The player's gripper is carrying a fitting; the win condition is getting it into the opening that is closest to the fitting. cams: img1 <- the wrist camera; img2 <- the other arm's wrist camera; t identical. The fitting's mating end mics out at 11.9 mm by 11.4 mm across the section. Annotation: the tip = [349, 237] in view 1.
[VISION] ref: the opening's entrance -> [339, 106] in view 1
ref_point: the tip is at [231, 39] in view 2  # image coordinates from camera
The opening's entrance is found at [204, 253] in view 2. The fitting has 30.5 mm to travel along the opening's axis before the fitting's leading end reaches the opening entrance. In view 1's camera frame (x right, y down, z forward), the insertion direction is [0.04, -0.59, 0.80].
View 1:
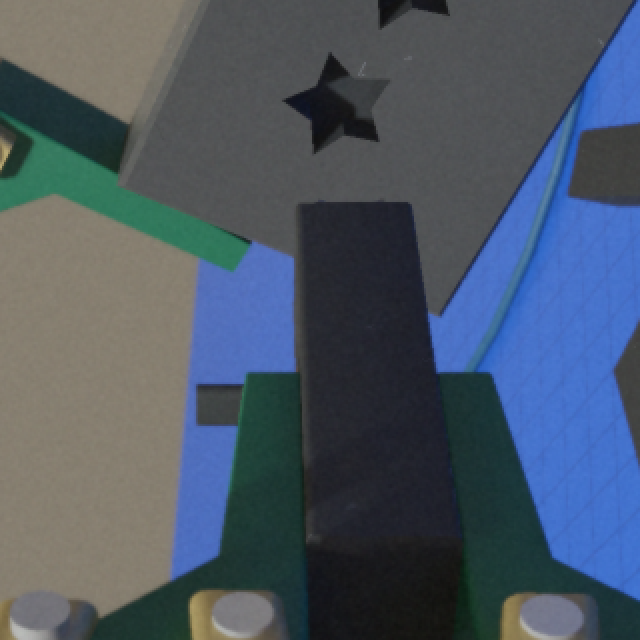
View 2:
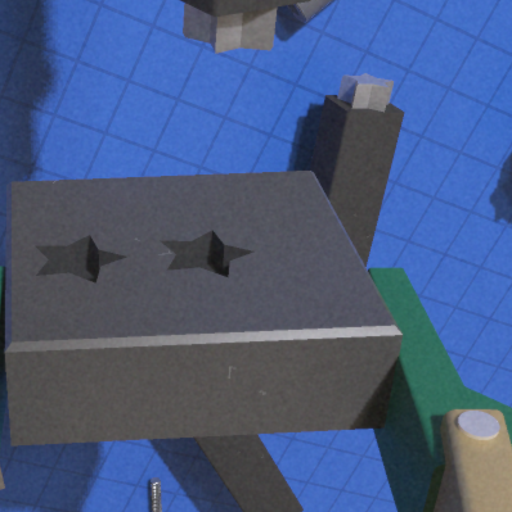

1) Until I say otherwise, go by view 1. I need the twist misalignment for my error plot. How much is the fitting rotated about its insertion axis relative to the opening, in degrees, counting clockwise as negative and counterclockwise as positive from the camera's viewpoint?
25°
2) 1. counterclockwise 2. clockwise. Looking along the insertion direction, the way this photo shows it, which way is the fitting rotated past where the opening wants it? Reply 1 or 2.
1
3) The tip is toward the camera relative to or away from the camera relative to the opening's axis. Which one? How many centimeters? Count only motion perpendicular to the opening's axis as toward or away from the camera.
0.23 cm away
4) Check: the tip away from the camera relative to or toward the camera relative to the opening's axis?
Away
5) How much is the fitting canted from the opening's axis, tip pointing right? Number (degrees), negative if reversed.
1
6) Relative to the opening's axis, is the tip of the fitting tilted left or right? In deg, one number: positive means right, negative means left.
1
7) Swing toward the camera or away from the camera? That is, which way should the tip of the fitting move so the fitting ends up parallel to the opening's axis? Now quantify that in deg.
1° away
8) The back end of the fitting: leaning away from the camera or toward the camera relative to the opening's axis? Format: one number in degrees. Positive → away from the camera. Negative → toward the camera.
1
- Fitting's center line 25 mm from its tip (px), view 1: [359, 358]
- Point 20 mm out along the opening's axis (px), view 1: [346, 176]
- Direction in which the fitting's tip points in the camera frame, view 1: [0.05, -0.61, 0.79]
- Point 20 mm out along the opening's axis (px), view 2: [211, 121]
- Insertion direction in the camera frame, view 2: [0.01, 0.83, 0.55]
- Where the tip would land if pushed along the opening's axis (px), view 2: [218, 249]
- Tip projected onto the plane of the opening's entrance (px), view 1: [337, 123]
